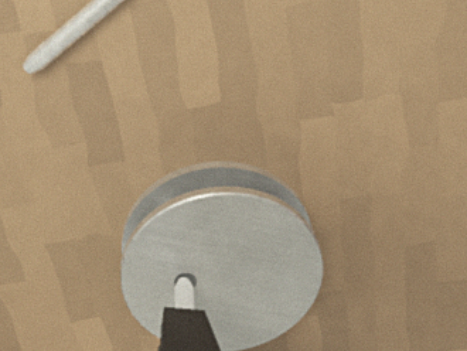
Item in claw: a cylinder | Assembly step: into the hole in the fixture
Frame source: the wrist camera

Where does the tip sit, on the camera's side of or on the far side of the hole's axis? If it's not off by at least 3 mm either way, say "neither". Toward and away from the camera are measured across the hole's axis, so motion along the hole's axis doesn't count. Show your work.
Tip at (183, 281), hole at (185, 281)
Gap along the axis ≈ 1.8 mm
Pushed straight in, it lands at (183, 277)
Its miss has a component of 4.8 px towards the camera
Scale that way ≈ 3.07 px/mm
Offset = 4.8 / 3.07 = 1.6 mm
=> neither
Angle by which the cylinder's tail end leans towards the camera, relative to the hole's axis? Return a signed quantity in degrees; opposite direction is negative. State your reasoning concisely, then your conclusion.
Tip at (183, 281)
10 mm back along its center line: (184, 308)
If it were straight, that would be at (185, 310)
The difference has a component of 1.9 px towards the camera
At about 3.21 px/mm, that's 1.9 / 3.21 = 0.6 mm
Its tail end leans asin(0.6 / 10) = 3° that way, so its tip points away from the camera
=> 3
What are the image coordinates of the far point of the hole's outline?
(186, 290)
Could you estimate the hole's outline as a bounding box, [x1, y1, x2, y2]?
[174, 272, 197, 290]
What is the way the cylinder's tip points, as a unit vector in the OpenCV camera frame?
[0.00, -0.40, 0.92]
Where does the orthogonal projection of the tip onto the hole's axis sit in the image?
(186, 286)
